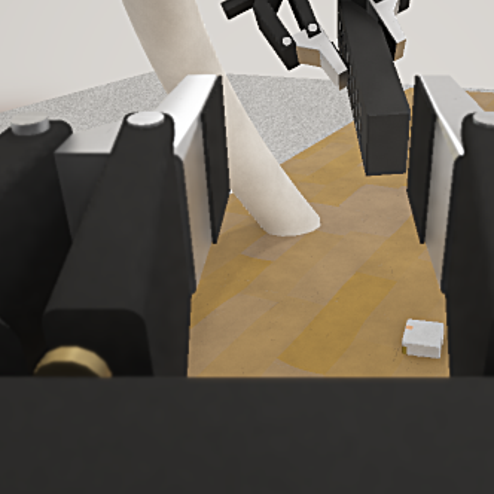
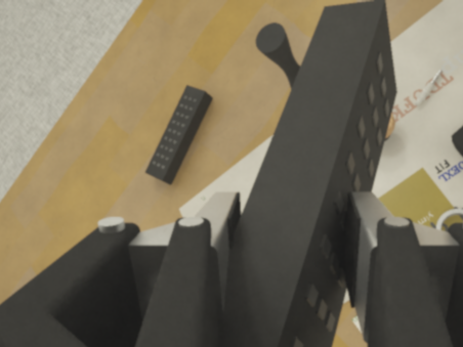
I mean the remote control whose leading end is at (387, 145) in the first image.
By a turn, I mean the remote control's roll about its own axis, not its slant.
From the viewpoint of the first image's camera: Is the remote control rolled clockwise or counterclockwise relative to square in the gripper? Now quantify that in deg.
18° clockwise
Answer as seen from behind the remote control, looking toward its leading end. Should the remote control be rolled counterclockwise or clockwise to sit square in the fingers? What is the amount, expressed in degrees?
18° clockwise
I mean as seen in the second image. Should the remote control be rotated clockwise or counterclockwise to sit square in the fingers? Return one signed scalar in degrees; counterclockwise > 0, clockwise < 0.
-18
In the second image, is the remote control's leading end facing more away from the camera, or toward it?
away
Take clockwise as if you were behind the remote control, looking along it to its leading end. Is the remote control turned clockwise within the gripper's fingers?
no
